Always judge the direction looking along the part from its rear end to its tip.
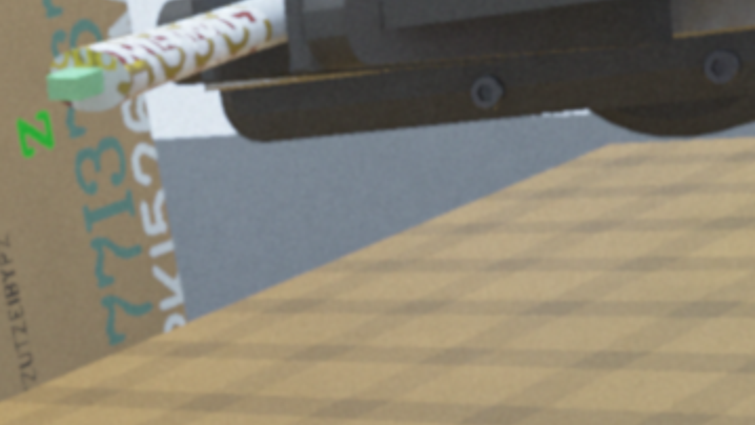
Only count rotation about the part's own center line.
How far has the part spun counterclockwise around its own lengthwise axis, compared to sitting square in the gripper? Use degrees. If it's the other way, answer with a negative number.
+7.2
